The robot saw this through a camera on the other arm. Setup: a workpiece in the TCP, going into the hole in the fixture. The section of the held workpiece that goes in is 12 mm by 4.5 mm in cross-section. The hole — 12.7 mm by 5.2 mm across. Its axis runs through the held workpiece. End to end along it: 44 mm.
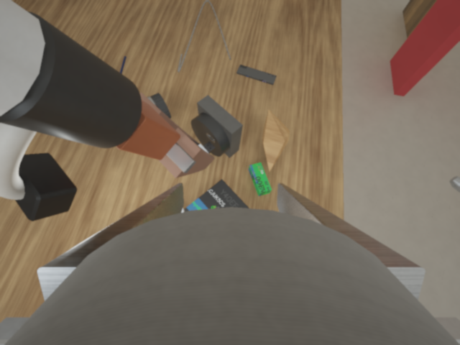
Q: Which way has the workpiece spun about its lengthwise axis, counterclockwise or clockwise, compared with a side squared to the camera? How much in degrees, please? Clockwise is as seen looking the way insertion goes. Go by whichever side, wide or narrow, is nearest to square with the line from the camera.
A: Can't tell exactly from this view: somewhere between 3.0° counterclockwise and 52.0° counterclockwise. I'd look again from closer, or from another side.
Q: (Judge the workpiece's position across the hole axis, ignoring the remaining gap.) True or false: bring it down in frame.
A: False
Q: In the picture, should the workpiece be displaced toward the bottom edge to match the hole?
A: No
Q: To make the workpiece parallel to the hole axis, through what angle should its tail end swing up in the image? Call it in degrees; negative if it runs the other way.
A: -4.0
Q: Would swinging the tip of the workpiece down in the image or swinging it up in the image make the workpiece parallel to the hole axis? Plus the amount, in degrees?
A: Up, 4.0°
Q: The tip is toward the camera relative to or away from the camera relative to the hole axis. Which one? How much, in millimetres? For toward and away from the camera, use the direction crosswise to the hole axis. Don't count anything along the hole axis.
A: Can't tell exactly from this view: somewhere between 12.0 mm toward and 4.0 mm away. I'd look again from closer, or from another side.
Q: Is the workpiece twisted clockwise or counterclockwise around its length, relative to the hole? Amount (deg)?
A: Can't tell exactly from this view: somewhere between 38.0° clockwise and 11.0° counterclockwise. I'd look again from closer, or from another side.
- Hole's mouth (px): (210, 137)
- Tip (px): (212, 145)
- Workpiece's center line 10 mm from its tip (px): (206, 149)
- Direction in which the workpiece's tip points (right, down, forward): [0.77, -0.57, 0.29]
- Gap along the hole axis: 4.5 mm
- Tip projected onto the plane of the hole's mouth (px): (215, 143)
